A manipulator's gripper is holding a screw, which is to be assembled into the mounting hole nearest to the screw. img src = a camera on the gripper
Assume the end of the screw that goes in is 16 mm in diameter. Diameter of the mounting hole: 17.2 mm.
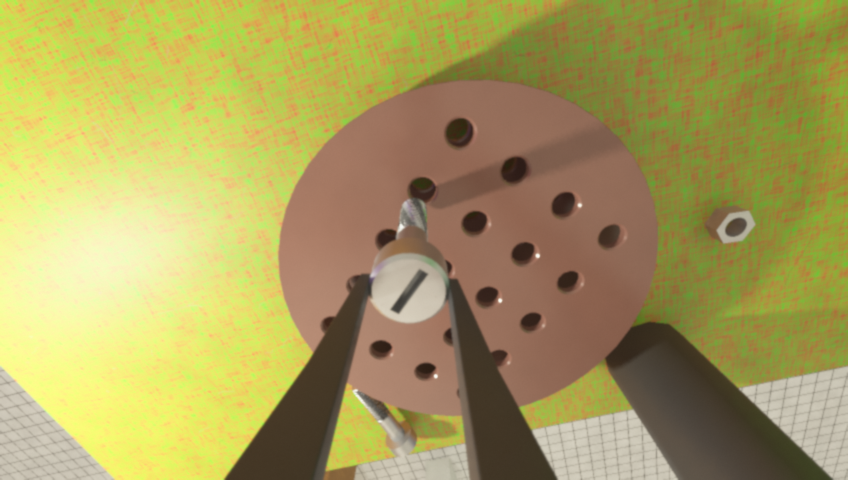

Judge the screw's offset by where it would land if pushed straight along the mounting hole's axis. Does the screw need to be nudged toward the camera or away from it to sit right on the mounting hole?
Toward it
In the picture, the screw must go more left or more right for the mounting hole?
More right
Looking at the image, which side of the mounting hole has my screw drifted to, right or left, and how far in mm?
Left, 5.3 mm
